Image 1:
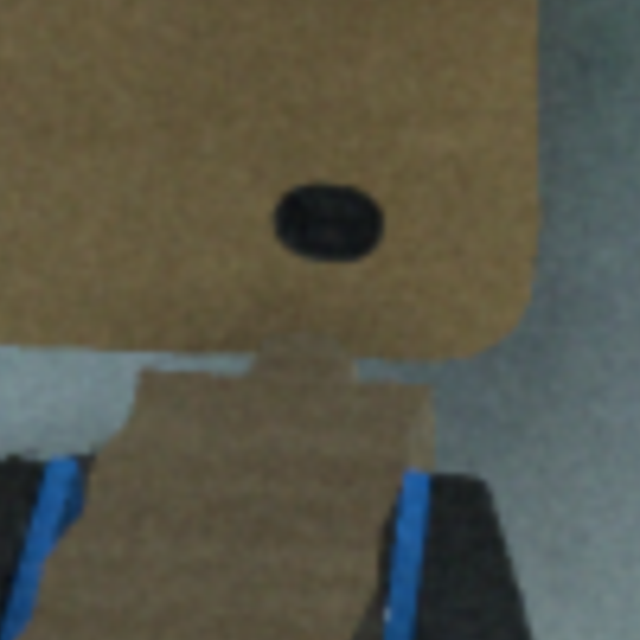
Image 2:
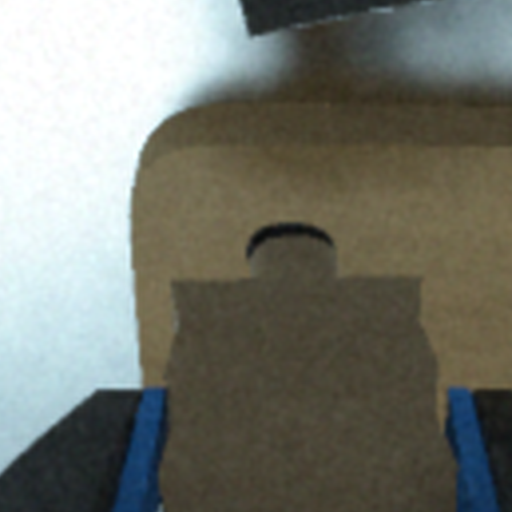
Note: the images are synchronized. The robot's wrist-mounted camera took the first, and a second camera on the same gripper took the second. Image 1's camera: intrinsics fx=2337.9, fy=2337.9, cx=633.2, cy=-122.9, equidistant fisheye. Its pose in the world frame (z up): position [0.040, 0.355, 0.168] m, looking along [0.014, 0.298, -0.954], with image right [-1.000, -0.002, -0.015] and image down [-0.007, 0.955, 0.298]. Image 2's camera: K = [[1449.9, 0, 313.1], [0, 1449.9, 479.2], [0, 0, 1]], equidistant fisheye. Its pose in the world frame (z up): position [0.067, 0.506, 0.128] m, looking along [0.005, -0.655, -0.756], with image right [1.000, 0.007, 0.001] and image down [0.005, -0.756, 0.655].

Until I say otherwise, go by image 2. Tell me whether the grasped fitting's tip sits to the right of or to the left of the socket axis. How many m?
0.0003 m right

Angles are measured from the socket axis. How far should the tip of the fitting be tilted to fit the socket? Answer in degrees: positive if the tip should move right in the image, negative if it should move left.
+2°

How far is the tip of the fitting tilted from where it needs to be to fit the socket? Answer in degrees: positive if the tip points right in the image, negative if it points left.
-2°

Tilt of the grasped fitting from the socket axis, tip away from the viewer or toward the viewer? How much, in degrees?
0°

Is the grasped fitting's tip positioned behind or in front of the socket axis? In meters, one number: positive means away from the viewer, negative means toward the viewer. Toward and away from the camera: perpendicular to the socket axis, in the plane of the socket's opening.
-0.0060
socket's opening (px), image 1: [328, 223]
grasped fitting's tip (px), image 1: [306, 366]
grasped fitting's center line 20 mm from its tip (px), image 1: [250, 514]
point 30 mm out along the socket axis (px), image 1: [267, 424]
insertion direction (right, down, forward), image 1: [0.02, -0.30, 0.95]
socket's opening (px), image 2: [290, 252]
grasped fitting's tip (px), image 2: [293, 263]
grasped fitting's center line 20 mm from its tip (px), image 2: [302, 402]
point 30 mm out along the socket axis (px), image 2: [286, 451]
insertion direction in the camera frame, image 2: [0.00, -0.65, 0.76]
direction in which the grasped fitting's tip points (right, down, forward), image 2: [-0.04, -0.65, 0.76]
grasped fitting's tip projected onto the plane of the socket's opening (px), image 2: [295, 198]
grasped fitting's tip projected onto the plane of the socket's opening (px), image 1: [327, 293]
